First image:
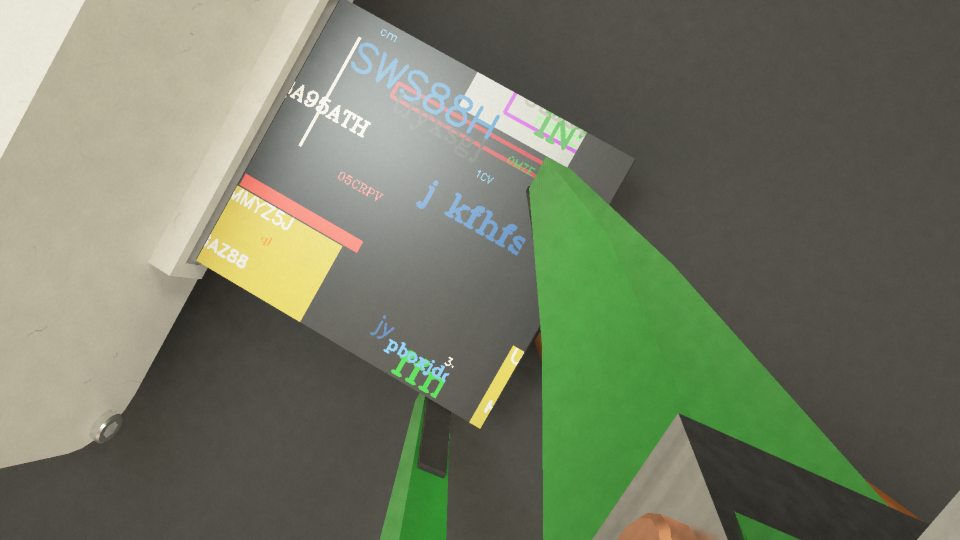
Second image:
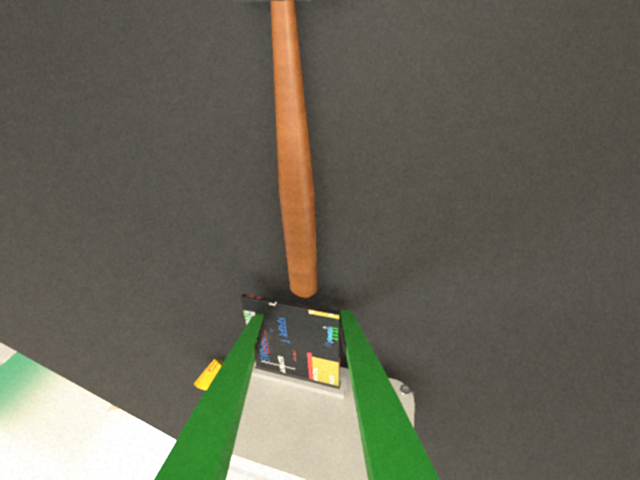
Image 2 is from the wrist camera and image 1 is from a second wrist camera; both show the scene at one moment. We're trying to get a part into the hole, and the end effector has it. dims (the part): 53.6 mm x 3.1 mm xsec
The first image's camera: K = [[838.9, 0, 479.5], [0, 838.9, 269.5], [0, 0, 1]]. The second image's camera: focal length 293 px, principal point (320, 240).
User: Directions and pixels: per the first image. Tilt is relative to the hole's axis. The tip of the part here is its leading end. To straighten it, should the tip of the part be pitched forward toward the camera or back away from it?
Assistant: The tip should be pitched back away from the camera.
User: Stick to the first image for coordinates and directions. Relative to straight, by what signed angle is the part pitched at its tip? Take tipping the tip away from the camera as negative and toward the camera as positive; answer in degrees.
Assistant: +7°
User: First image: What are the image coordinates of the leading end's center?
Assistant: (270, 130)
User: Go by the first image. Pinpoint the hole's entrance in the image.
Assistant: (267, 128)
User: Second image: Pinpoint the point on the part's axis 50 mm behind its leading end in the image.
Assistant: (290, 316)
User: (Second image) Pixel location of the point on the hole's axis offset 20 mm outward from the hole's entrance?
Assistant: (292, 357)
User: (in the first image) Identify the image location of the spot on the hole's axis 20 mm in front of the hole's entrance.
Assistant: (358, 180)
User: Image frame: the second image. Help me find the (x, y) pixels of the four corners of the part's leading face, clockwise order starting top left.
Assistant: (258, 362), (339, 381), (338, 386), (256, 366)
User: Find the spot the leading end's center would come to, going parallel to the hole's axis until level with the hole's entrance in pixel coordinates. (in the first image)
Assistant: (267, 129)
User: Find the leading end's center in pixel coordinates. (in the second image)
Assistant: (296, 373)
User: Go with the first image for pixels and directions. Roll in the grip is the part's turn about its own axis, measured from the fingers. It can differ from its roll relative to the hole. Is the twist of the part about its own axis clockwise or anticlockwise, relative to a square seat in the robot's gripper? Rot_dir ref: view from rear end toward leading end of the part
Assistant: Clockwise
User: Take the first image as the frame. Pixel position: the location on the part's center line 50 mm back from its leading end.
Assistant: (510, 268)
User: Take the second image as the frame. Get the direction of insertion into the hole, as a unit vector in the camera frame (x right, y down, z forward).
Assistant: [0.07, 0.78, 0.62]
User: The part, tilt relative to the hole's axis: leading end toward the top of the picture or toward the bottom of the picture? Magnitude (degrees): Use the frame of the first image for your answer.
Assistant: 0 degrees
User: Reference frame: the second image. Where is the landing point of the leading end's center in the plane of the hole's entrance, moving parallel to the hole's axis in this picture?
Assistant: (296, 373)
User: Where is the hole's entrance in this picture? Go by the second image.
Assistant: (296, 374)
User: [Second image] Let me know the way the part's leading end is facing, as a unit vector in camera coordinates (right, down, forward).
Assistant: [0.03, 0.85, 0.53]
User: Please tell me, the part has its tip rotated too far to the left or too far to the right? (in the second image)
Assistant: Too far to the left.
